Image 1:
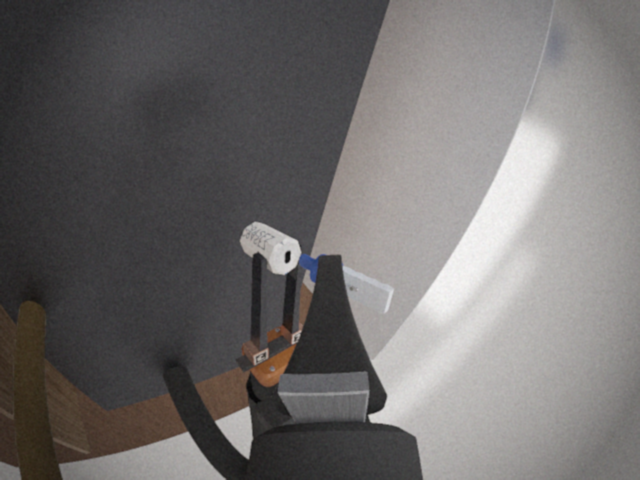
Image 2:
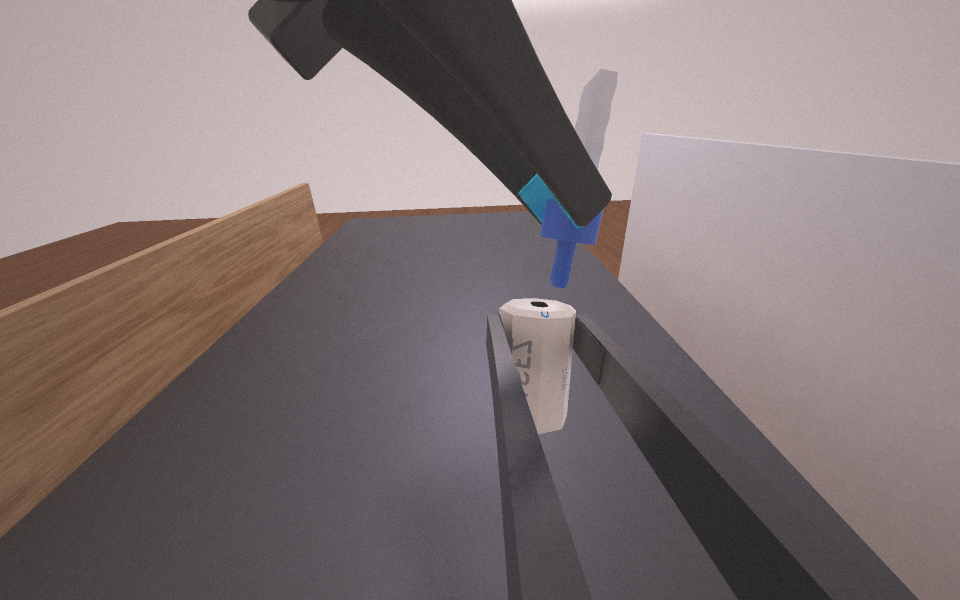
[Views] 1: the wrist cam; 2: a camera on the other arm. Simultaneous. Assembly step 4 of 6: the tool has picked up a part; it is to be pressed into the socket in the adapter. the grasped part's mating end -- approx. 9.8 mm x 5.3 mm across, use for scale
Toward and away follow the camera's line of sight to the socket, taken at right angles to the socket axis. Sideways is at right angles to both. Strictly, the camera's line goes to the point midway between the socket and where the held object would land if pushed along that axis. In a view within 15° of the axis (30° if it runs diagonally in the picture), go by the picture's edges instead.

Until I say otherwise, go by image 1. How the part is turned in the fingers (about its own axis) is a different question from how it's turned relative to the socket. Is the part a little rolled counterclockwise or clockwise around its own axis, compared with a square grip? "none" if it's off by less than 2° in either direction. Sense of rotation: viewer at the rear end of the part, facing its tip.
Clockwise
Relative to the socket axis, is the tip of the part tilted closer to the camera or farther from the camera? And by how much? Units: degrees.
Closer, 6°
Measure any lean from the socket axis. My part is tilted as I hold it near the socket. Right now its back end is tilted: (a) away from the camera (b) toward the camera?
a
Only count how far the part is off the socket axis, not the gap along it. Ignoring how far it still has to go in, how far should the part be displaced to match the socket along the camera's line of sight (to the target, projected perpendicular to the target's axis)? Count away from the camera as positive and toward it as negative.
-5.4 mm
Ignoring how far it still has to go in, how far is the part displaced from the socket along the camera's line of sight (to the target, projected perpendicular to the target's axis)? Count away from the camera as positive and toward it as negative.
+5.4 mm
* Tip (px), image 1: [301, 259]
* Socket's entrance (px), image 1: [287, 257]
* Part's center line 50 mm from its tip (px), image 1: [361, 288]
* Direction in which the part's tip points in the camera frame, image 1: [-0.78, -0.31, 0.54]
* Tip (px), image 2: [558, 285]
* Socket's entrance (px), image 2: [539, 304]
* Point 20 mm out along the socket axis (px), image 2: [542, 250]
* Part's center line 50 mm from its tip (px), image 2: [587, 141]
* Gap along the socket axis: 7.2 mm
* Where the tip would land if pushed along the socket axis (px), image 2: [556, 305]
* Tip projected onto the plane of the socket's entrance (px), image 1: [294, 255]
